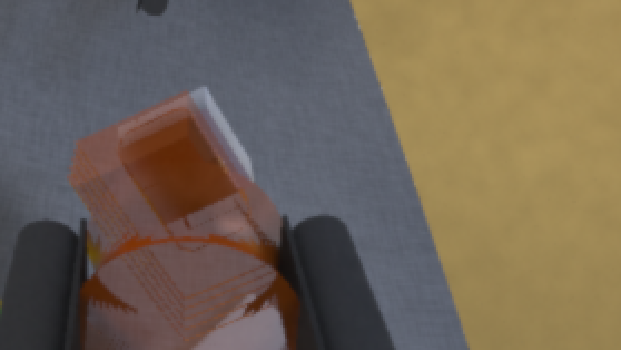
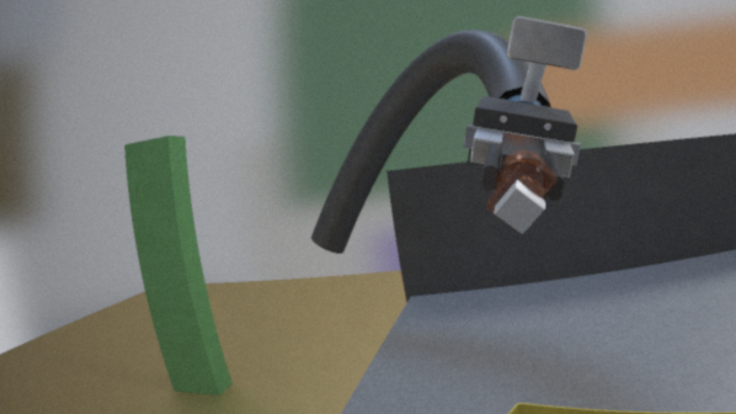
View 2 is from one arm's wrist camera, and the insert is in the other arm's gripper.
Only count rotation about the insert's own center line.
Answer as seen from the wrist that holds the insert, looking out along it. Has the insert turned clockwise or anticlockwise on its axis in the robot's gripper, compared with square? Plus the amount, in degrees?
anticlockwise, 29°
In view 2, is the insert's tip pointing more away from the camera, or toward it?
toward
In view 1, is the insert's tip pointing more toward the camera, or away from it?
away
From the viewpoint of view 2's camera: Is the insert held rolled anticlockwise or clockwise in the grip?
clockwise
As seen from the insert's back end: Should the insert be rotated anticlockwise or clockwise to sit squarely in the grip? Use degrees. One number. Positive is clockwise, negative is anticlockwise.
29
